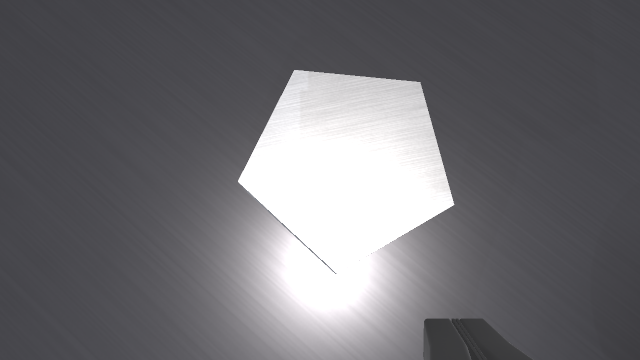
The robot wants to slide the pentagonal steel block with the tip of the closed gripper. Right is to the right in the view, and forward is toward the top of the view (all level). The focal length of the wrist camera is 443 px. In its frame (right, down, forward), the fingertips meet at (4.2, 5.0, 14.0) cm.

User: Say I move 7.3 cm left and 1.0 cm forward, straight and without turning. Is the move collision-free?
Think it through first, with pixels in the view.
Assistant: Path of the gripper's tip: (454, 339) to (225, 305)
Height above the table: 1.2 cm to 1.2 cm
Nothing is in the way.
Answer: Yes.

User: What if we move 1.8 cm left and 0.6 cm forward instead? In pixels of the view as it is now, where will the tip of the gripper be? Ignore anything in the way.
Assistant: (396, 320)

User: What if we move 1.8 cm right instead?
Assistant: (512, 339)
